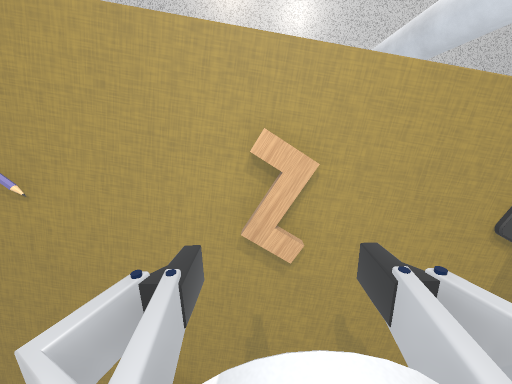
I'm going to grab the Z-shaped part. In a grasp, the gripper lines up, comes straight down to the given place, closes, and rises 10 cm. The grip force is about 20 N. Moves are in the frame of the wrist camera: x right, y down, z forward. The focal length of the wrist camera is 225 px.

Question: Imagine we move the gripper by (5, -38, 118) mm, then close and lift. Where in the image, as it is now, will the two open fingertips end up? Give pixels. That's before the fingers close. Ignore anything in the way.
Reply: (233, 194) and (313, 193)

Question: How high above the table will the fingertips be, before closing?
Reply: 4 mm

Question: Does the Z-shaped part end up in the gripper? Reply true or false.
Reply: true

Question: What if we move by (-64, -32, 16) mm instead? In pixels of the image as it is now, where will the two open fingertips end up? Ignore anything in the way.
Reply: (109, 205) and (245, 203)

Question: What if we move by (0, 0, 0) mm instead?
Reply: (202, 262) and (358, 260)

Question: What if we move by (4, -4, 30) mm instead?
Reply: (219, 244) and (345, 242)

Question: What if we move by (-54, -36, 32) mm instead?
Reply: (138, 198) and (261, 195)
